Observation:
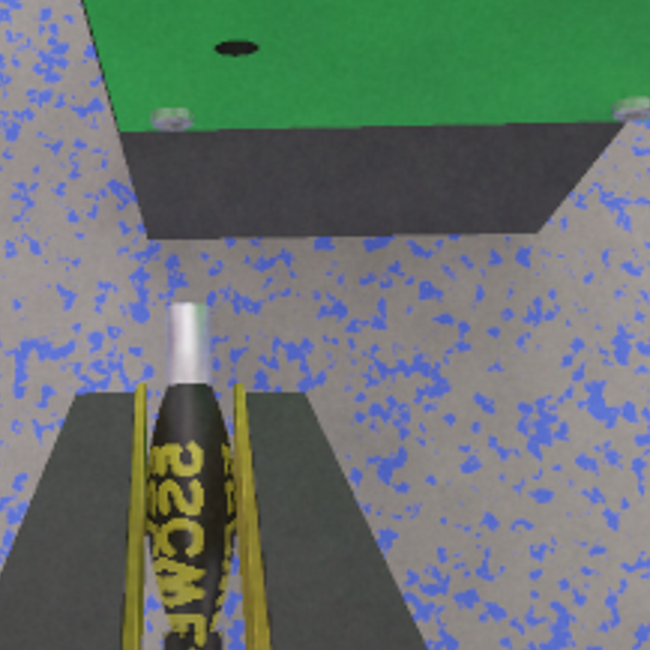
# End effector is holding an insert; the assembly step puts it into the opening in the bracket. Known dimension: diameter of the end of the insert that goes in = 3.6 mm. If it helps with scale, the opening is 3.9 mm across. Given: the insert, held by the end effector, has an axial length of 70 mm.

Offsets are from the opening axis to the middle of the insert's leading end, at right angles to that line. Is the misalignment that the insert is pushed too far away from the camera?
Yes
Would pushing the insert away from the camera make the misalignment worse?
Yes
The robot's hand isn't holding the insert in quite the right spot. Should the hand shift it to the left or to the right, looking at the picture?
It should shift it to the right.
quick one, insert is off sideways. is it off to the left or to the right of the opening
to the left
